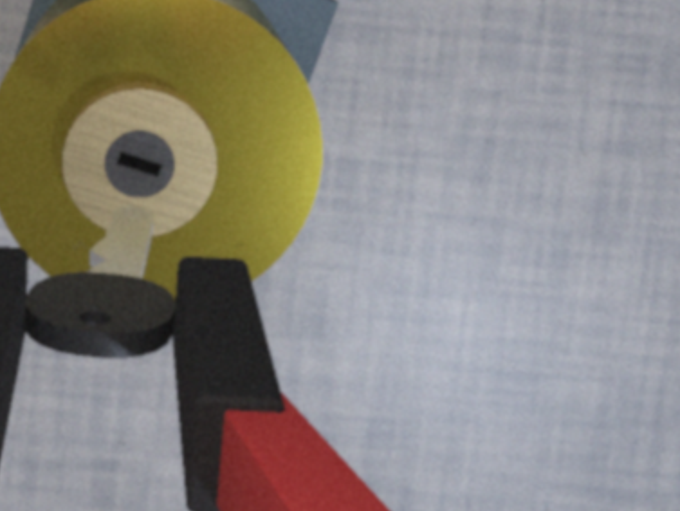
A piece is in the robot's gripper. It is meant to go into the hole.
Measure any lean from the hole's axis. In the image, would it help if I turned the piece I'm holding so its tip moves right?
No
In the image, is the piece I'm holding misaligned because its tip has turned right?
Yes
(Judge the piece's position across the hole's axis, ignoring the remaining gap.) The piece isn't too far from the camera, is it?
No, it isn't.
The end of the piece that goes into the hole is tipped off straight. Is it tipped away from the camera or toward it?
away
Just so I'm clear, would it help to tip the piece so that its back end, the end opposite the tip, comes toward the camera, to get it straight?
No
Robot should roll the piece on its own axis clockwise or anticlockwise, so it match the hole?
clockwise
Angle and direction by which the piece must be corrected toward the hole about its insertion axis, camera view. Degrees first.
15° clockwise
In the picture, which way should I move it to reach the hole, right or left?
right
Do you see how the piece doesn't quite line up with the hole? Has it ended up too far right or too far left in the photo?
It's ended up too far left.
